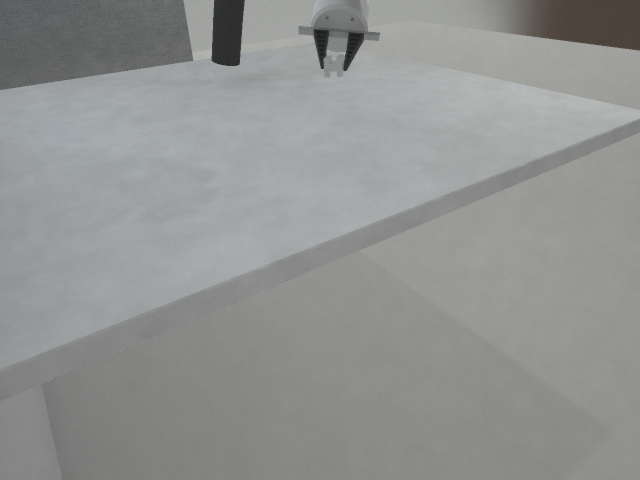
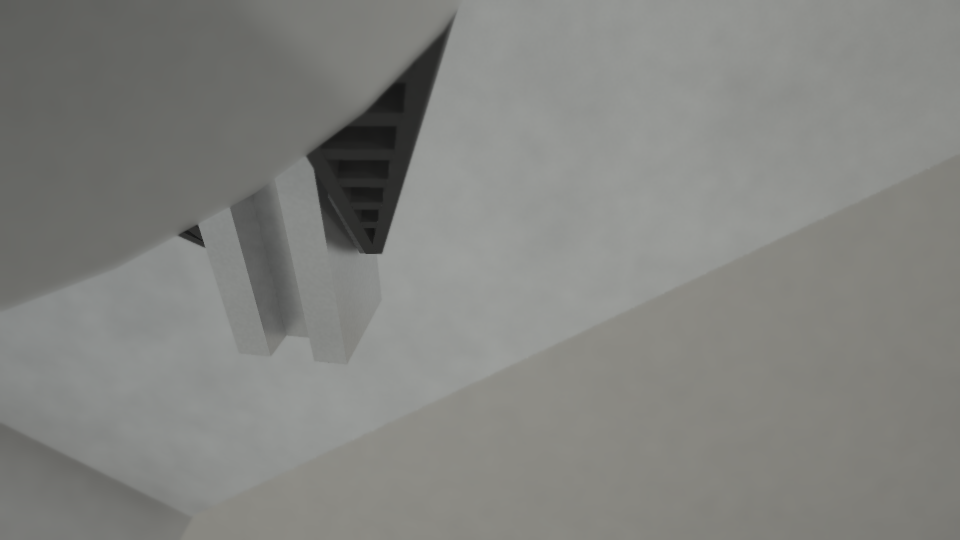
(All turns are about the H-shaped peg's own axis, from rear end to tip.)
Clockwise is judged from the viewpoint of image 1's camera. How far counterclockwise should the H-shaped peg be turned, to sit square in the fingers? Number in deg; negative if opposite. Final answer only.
-8
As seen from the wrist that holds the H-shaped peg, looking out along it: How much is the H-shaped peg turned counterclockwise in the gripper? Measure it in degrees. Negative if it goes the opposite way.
-8
